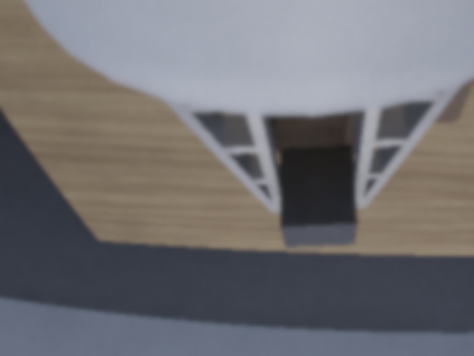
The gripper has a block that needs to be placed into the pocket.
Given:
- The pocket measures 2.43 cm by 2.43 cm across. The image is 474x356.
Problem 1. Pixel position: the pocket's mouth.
(308, 132)

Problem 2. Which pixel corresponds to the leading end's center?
(316, 161)

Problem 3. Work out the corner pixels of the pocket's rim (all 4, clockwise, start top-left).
(266, 113), (349, 112), (346, 150), (273, 150)

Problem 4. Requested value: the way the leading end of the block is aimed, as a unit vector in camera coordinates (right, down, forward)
[-0.03, -0.91, 0.41]

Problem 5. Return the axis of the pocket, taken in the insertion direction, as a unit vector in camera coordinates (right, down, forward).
[0.02, -0.90, 0.43]

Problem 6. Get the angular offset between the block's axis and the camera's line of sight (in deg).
65.7

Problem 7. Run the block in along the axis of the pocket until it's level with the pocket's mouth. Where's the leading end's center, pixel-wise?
(316, 149)

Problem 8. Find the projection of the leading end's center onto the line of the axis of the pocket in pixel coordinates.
(308, 144)

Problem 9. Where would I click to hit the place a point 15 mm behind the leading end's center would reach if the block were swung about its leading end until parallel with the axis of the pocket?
(315, 204)

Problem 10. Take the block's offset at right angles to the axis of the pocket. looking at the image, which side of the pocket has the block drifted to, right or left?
right

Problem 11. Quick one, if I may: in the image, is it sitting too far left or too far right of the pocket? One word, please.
right

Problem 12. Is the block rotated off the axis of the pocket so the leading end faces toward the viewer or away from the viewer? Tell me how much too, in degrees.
1.3 degrees toward

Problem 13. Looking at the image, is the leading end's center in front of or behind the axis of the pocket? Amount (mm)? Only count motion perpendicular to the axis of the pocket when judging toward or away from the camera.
11.8 mm behind

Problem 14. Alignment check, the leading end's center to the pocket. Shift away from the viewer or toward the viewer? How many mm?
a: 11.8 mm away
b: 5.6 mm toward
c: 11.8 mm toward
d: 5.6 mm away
c
